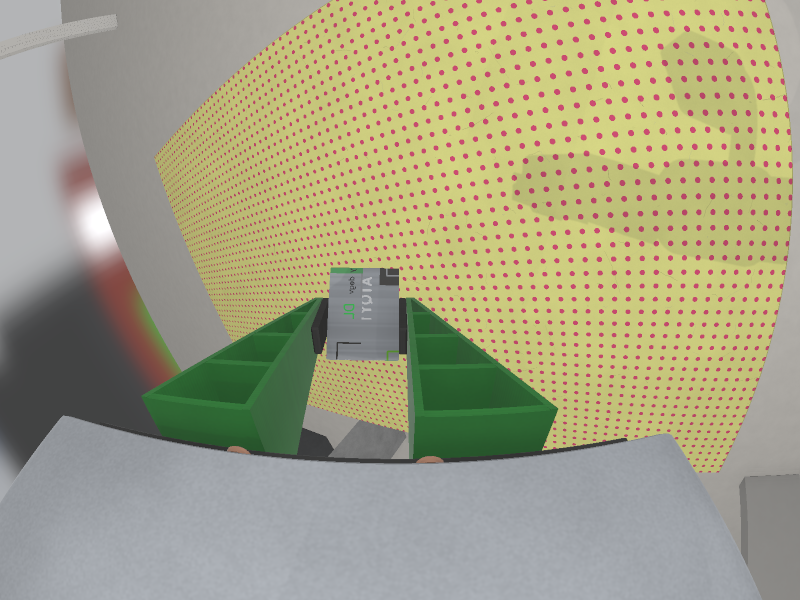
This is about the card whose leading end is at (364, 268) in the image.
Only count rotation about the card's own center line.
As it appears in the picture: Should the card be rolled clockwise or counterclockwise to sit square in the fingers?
Counterclockwise

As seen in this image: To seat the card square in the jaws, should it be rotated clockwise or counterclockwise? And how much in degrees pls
3 degrees counterclockwise
